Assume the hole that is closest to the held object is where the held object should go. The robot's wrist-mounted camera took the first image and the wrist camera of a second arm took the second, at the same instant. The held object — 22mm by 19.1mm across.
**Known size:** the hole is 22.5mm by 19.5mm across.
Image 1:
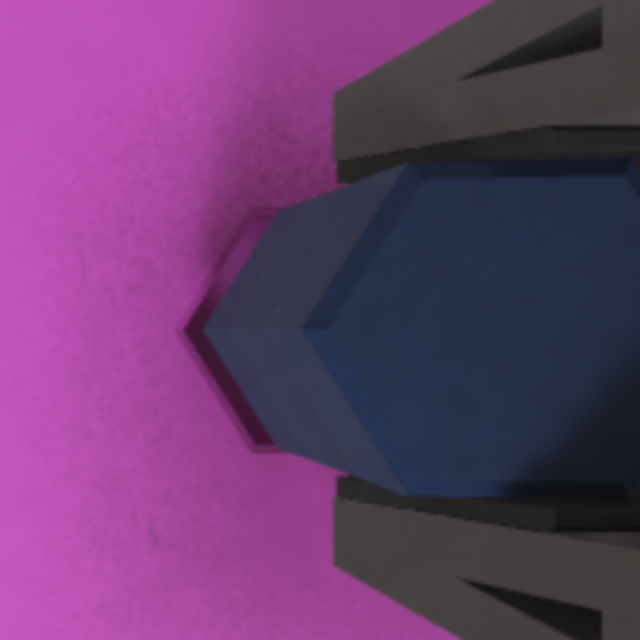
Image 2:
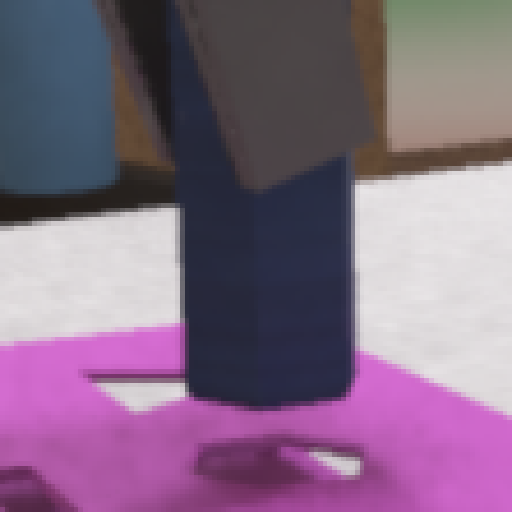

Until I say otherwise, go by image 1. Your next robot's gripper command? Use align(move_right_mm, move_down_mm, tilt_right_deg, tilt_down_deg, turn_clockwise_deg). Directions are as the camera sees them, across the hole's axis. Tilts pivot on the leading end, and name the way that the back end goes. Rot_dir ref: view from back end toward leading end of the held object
align(-0.2, 0.1, 0, 0, 0)

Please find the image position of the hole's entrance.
x=329, y=329

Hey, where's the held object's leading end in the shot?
x=352, y=329

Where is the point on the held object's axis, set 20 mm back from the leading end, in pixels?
x=410, y=329

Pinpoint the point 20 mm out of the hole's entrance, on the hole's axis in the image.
x=381, y=330

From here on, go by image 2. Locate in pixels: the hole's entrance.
x=276, y=458

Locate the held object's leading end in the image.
x=272, y=390

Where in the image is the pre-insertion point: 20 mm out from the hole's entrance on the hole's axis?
x=270, y=291

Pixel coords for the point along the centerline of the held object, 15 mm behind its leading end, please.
x=268, y=264

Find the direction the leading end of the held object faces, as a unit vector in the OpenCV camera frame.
[0.05, 0.98, 0.19]

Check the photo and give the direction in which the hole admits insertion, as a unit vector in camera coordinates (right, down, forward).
[0.05, 0.98, 0.19]

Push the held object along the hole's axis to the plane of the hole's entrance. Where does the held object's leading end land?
x=275, y=458

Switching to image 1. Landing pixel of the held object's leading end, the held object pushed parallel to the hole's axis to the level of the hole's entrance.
x=332, y=329
